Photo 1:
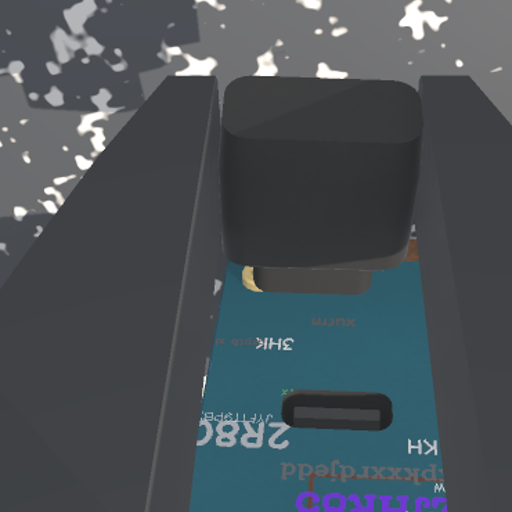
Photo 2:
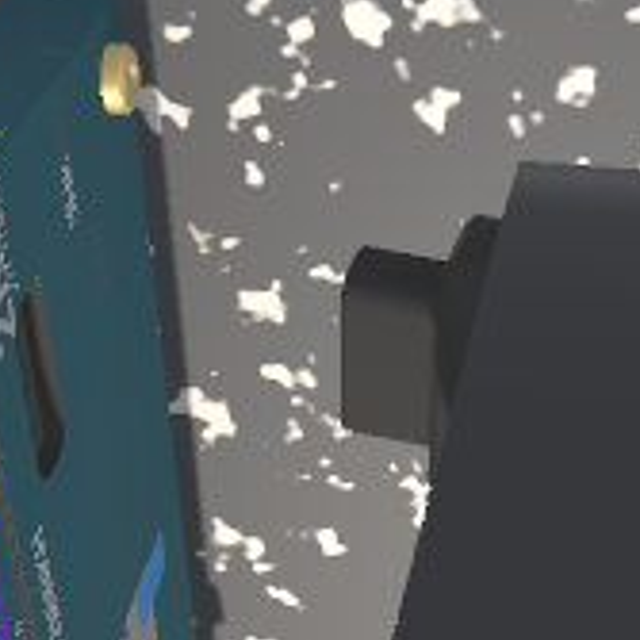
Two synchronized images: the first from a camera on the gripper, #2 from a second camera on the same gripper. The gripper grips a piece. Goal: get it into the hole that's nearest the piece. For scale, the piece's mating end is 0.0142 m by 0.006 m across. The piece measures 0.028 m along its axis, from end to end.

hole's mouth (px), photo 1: (337, 409)
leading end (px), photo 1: (312, 274)
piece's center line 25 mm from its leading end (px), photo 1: (321, 126)
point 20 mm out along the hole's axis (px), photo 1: (339, 300)
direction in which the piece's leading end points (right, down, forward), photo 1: [-0.04, 0.69, 0.72]
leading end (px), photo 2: (352, 339)
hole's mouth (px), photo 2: (41, 383)
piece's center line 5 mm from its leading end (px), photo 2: (419, 352)
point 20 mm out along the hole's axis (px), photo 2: (327, 398)
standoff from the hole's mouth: 2.15 cm
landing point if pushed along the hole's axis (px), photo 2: (46, 322)
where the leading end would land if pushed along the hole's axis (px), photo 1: (312, 392)

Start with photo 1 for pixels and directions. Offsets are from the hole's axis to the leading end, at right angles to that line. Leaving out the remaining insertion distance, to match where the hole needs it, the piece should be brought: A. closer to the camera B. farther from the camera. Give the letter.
A

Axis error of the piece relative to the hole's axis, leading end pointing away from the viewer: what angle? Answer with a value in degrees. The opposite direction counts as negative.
10

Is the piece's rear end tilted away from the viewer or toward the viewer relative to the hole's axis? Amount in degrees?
toward, 10°

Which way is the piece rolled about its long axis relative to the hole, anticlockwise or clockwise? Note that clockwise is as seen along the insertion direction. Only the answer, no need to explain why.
anticlockwise

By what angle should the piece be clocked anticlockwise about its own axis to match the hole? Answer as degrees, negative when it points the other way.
-3

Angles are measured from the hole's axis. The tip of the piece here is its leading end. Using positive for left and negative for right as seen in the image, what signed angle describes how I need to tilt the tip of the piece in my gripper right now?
-2°

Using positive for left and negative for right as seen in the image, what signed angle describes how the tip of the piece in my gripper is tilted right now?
2°

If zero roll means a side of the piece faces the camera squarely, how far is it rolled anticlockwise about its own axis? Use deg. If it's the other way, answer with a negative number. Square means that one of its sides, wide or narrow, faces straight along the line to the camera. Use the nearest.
2

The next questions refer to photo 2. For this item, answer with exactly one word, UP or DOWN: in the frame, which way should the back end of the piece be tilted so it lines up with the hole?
UP

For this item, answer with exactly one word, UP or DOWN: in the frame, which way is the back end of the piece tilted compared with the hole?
DOWN
